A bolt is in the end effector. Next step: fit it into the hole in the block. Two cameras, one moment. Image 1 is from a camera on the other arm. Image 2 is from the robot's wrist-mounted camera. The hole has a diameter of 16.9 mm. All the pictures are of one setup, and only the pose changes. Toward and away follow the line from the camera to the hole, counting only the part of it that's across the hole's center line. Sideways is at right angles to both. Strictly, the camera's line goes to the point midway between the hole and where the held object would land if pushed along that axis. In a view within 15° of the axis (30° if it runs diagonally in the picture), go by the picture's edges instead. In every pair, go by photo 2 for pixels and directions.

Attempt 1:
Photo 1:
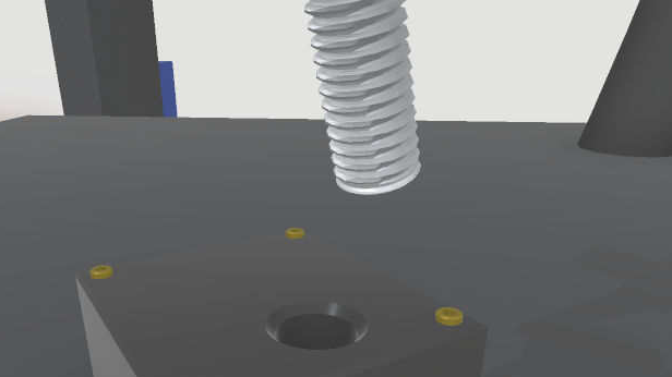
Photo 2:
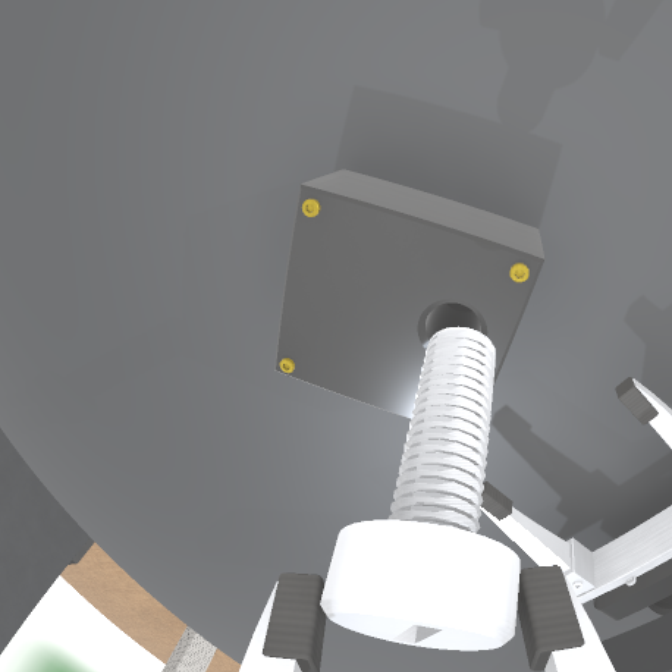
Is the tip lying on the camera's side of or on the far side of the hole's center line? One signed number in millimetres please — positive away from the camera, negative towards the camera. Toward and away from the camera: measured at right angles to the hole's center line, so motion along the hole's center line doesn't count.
-11.1
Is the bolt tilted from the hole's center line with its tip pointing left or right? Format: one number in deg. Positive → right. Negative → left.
-4
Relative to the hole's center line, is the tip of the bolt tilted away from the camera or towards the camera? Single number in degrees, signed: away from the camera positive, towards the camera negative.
-17
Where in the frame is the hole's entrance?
(452, 331)
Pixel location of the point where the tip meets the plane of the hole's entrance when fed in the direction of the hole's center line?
(473, 301)
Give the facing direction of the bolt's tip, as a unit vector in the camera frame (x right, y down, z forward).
[0.15, -0.68, 0.72]

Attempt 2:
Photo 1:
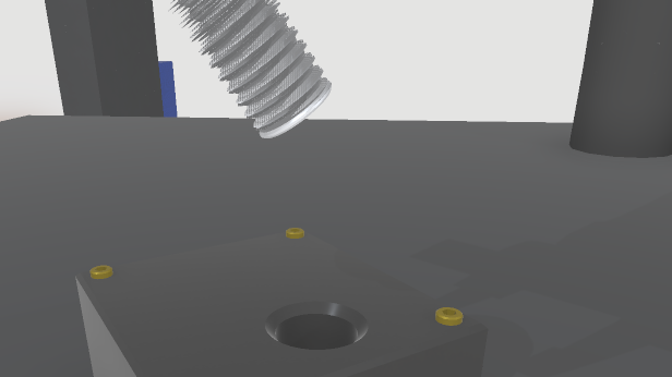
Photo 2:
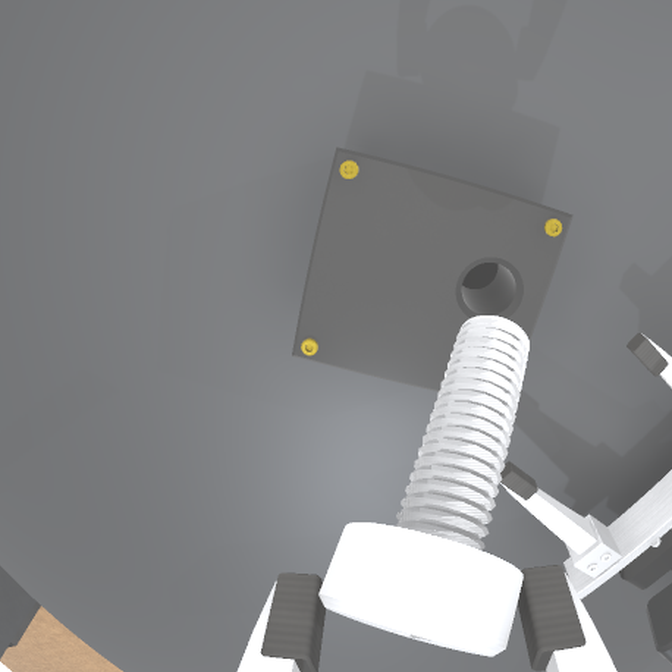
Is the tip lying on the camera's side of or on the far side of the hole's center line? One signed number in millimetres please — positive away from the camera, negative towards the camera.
-3.0
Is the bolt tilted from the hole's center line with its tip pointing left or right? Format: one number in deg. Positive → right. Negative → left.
30
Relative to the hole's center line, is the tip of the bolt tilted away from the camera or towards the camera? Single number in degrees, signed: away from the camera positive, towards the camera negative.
-18
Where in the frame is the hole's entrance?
(490, 291)
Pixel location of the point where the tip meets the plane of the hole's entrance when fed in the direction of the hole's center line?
(471, 289)
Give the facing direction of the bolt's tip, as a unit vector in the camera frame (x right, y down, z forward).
[0.28, -0.74, 0.62]

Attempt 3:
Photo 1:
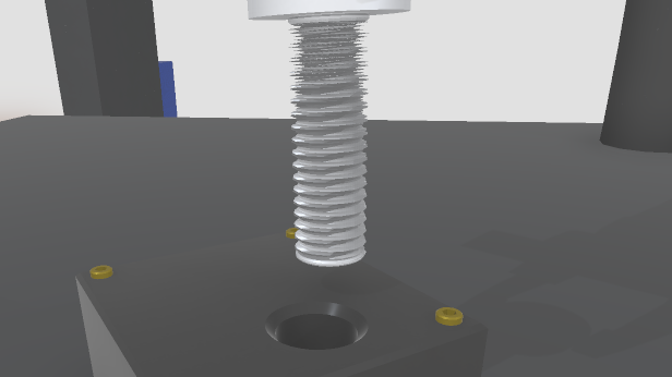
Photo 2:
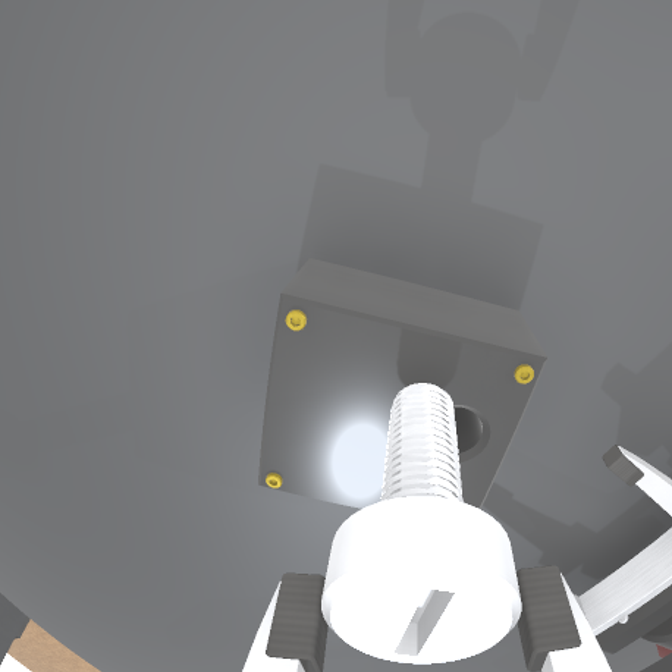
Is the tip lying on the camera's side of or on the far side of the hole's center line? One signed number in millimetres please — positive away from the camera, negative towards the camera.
-15.6
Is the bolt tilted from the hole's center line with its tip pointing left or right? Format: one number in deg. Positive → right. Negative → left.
2
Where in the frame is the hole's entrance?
(454, 435)
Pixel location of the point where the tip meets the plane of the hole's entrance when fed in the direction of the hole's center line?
(421, 391)
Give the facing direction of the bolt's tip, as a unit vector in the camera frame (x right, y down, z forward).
[-0.02, -0.39, 0.92]

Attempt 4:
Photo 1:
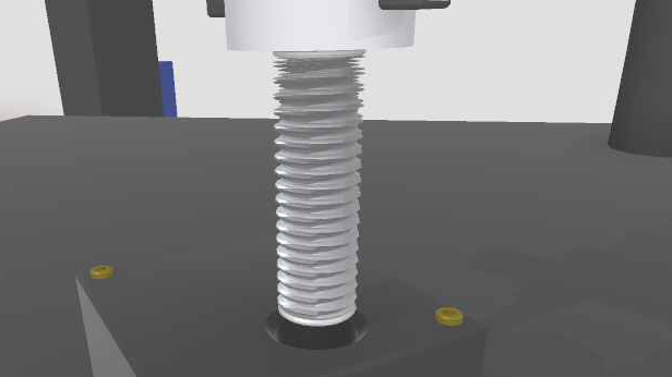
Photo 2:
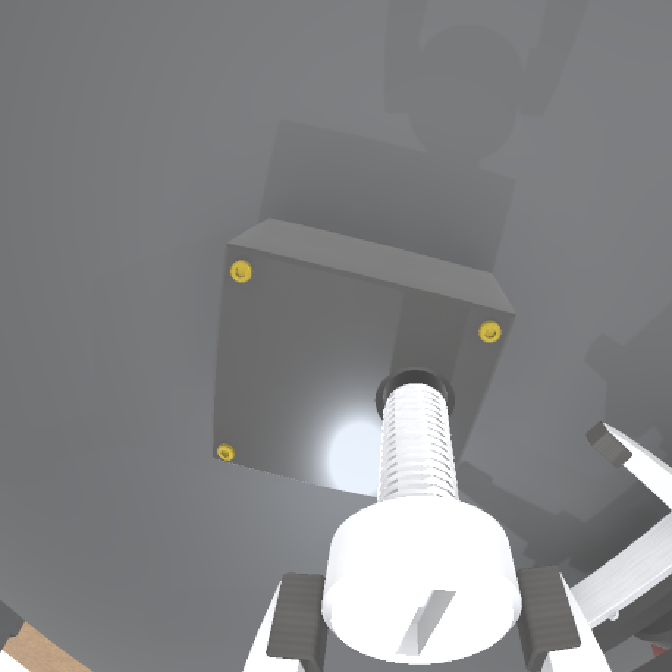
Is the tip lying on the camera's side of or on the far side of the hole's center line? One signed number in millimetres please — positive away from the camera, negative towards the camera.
0.0
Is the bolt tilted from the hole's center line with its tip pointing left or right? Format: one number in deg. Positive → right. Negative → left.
0
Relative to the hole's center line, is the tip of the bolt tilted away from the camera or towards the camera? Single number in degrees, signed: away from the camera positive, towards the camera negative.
0
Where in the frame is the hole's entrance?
(415, 402)
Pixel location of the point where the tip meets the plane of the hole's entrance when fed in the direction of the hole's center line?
(415, 402)
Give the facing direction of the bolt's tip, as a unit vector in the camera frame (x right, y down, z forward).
[-0.05, -0.39, 0.92]

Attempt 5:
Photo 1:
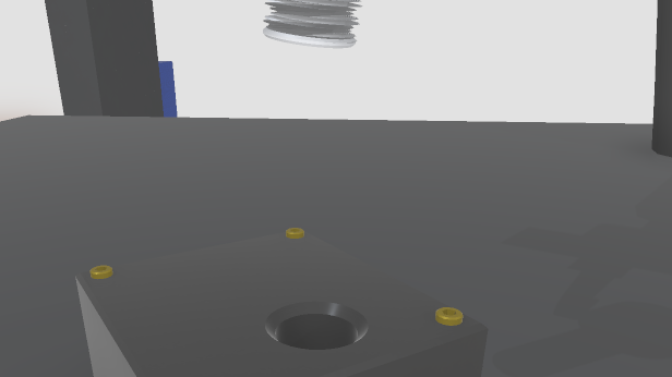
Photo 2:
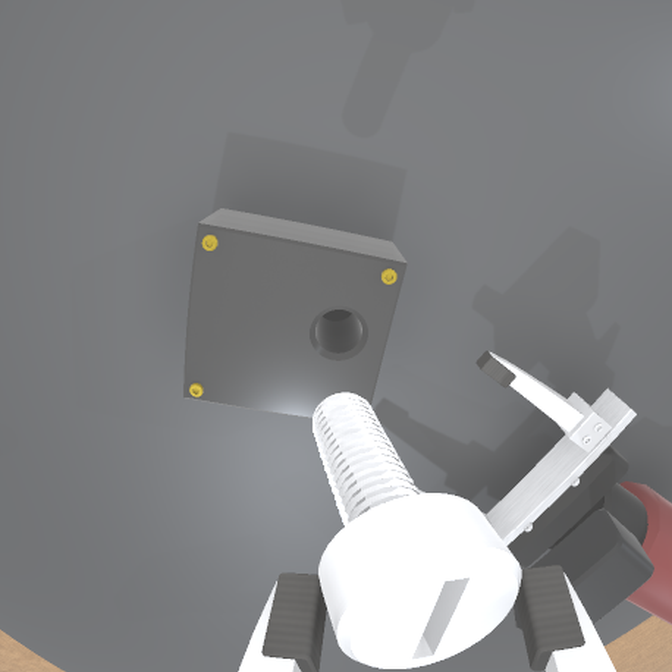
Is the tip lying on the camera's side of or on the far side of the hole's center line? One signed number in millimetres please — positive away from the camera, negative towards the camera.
0.7
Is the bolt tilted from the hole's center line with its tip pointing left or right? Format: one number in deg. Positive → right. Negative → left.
-9
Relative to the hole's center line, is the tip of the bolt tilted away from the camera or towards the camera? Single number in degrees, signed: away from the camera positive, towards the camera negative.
1
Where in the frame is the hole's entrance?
(338, 334)
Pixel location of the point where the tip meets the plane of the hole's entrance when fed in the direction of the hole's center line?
(334, 336)
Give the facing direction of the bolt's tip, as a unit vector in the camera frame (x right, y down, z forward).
[-0.38, -0.35, 0.86]

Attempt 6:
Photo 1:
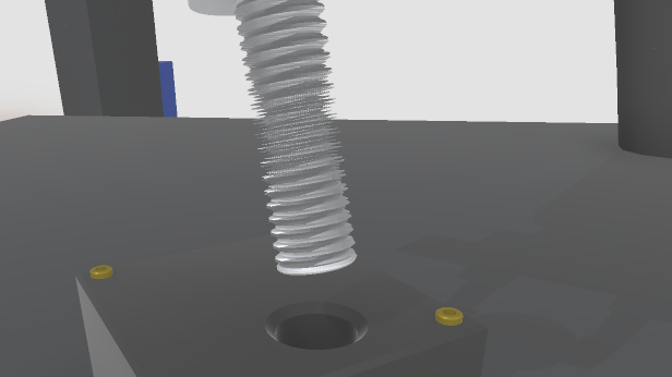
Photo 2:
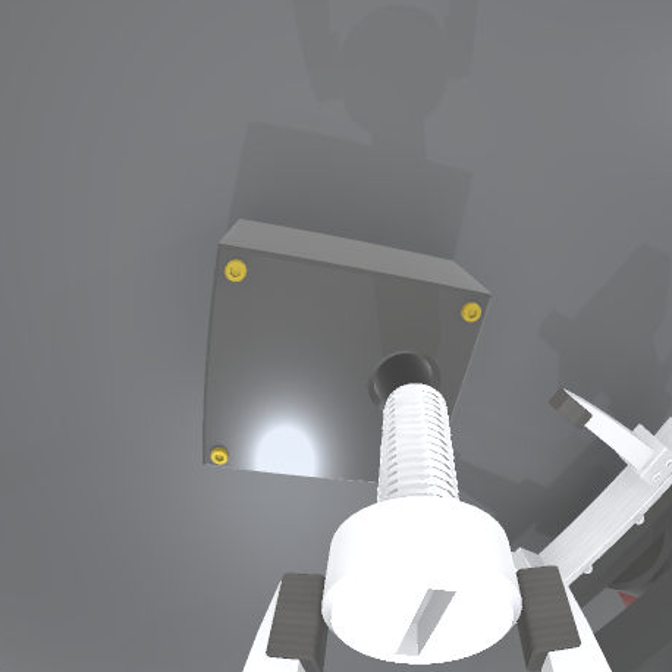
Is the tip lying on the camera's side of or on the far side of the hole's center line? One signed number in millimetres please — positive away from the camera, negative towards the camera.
0.0
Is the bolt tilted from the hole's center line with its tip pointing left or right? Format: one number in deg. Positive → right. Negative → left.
11
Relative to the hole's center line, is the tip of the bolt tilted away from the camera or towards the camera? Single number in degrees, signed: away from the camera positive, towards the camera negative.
5
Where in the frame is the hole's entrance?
(404, 383)
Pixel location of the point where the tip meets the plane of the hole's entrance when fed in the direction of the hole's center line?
(404, 383)
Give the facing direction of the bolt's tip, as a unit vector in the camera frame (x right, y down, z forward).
[-0.05, -0.39, 0.92]
